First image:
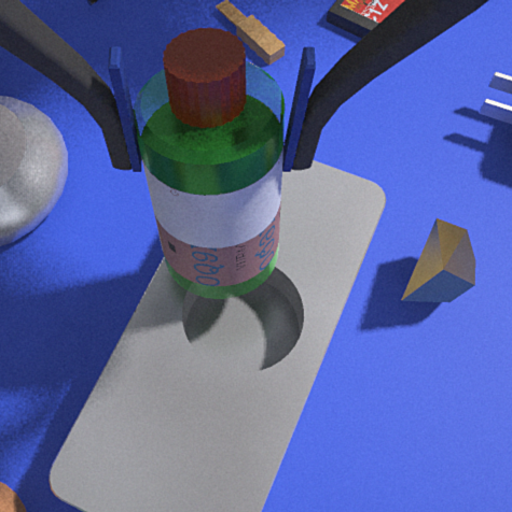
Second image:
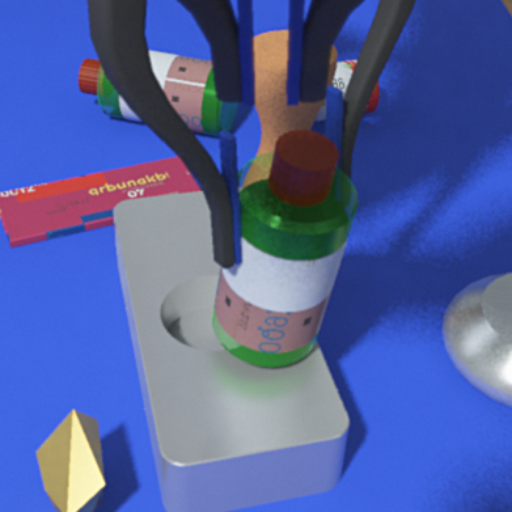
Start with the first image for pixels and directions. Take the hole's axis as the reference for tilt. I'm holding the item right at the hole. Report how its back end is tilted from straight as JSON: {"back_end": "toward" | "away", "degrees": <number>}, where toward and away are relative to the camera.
{"back_end": "away", "degrees": 8}
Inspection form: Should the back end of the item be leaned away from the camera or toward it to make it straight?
The back end should be leaned 8° toward the camera.
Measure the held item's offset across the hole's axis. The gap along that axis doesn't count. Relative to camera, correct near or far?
Near
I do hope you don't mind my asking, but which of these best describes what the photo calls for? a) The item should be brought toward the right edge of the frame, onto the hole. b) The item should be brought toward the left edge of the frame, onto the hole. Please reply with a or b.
a
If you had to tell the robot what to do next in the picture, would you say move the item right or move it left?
I'd say move it right.
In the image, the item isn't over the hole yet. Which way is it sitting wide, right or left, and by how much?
Left, 6.0 mm
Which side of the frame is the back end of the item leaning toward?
Left
